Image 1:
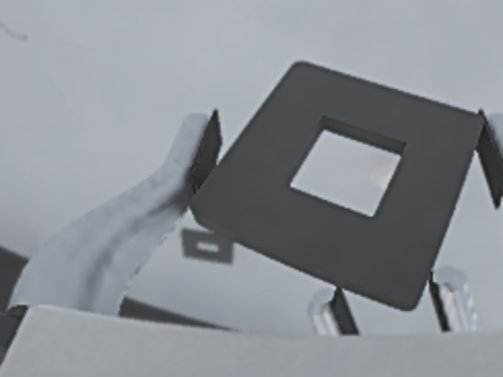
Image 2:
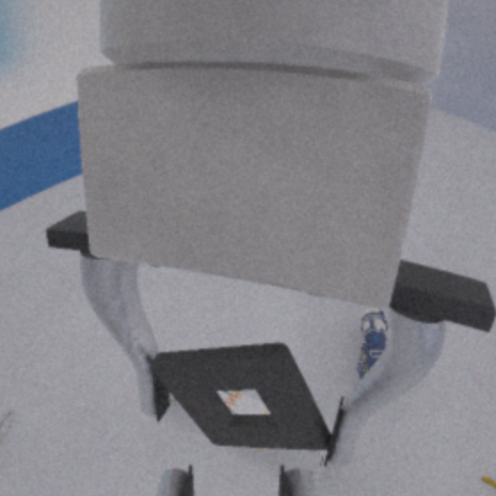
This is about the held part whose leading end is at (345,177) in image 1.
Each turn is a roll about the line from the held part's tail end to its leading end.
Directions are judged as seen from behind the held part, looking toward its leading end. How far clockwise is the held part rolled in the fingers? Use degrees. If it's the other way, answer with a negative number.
24

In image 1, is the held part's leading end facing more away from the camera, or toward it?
away

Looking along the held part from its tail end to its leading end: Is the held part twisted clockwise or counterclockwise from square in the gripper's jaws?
clockwise

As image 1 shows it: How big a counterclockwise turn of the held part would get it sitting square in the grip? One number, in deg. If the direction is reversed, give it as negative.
24
